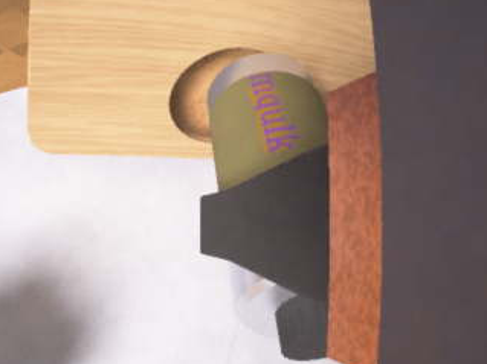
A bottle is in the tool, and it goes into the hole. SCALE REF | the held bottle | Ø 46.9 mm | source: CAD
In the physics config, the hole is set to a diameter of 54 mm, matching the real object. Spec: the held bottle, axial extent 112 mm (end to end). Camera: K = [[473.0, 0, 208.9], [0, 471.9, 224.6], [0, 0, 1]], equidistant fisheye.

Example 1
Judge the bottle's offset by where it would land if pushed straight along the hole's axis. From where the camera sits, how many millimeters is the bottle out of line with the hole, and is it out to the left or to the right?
13 mm, to the right
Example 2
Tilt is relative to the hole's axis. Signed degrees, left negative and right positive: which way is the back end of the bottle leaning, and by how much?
-5°
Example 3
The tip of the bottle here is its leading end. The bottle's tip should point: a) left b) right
a
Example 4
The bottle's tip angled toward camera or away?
away
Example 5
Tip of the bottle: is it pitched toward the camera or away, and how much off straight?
Away, 4°
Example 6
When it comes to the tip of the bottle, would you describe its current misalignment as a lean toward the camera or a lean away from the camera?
Away
